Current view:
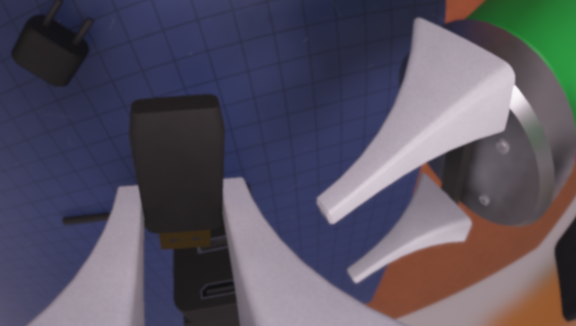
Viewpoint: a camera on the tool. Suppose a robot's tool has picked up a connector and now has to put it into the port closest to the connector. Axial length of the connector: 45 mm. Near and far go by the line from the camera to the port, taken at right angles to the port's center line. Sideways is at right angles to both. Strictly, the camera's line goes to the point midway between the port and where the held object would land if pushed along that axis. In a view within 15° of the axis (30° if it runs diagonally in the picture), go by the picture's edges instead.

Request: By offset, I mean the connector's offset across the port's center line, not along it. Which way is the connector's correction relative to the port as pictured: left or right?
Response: Right
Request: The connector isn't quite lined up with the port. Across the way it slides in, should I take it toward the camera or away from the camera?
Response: away
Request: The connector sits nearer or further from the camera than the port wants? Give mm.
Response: Nearer, 2.6 mm.
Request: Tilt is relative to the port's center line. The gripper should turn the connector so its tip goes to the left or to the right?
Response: So the tip goes to the right.
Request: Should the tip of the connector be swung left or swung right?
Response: It should be swung right.
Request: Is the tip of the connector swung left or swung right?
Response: It's swung left.
